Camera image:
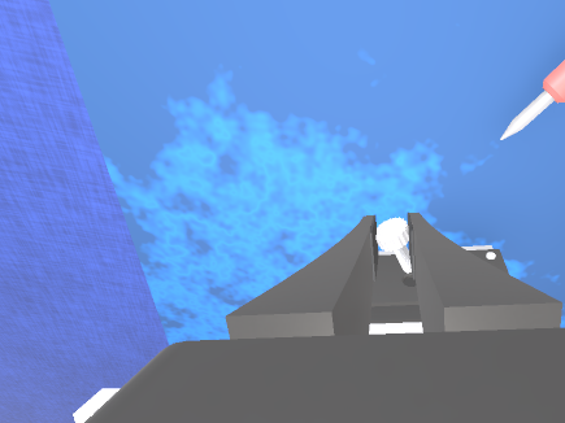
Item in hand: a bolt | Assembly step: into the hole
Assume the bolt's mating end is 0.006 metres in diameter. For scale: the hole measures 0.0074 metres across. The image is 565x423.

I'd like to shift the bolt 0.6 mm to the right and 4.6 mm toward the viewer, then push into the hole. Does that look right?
No. That move goes the wrong way. Tilt the bolt's tail end 18° to the right, pivoting on its tip. Move the bolt 0.6 mm to the right and 4.6 mm away from the viewer. Then guide it straight in.
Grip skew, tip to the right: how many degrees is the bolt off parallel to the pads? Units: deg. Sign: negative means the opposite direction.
18
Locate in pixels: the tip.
(409, 268)
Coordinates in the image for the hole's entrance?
(411, 279)
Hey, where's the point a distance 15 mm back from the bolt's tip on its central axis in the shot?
(397, 244)
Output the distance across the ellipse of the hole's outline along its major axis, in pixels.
16
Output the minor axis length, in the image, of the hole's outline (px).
11
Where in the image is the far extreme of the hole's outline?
(411, 274)
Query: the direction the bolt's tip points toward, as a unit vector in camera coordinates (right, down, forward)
[0.40, 0.71, 0.58]
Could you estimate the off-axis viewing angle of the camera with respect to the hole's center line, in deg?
44
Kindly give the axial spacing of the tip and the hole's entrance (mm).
12.3
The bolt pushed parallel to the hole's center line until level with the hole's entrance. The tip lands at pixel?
(410, 286)
